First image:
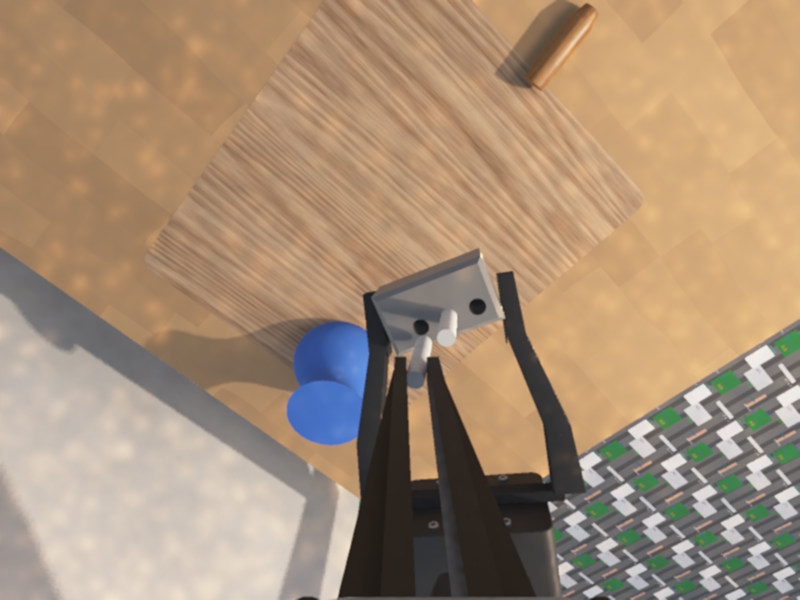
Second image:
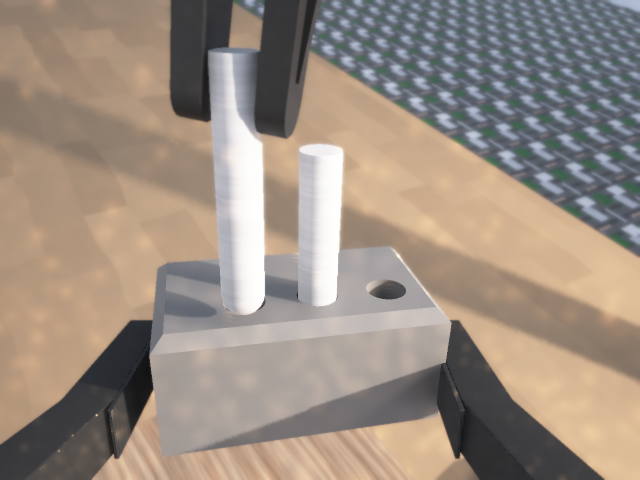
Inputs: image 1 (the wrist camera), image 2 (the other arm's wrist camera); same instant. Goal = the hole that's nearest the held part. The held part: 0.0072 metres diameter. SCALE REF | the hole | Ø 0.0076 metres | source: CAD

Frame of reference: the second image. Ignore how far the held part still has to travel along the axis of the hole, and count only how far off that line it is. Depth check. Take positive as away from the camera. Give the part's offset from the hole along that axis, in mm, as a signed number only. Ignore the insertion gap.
-6.1

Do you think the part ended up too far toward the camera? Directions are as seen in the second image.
Yes

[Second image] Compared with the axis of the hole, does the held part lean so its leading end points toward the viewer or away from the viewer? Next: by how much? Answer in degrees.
0°
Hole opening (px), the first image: [420, 327]
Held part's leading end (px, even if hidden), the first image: [424, 341]
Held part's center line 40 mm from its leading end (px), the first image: [415, 377]
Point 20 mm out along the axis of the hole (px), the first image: [416, 342]
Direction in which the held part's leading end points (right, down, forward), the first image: [0.13, -0.26, 0.96]
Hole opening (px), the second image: [244, 302]
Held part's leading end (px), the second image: [243, 311]
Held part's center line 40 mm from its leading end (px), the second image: [234, 67]
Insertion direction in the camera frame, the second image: [-0.03, 0.91, 0.42]
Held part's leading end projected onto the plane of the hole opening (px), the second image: [244, 320]
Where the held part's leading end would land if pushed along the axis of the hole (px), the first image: [424, 339]

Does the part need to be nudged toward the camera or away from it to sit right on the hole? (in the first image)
Toward it
